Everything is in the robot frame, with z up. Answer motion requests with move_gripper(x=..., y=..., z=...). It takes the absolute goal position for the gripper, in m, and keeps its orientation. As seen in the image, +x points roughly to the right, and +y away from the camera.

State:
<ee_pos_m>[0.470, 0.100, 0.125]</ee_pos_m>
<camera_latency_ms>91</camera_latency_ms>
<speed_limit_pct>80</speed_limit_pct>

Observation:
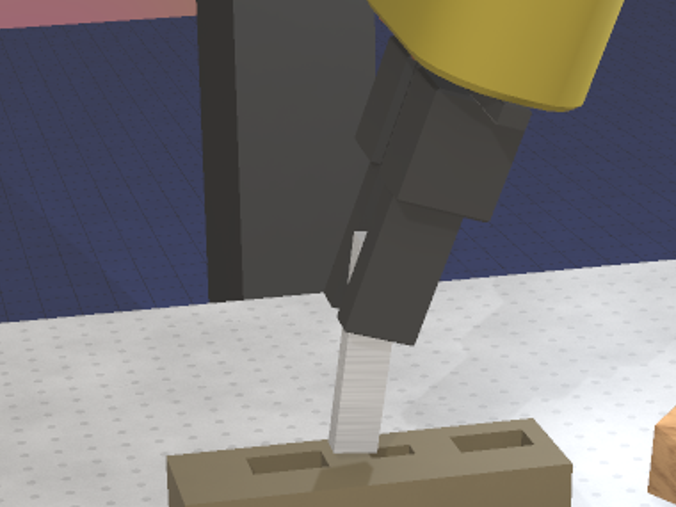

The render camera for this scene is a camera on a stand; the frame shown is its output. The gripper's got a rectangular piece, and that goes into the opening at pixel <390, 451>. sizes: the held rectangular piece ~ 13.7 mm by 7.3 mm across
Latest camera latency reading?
91 ms
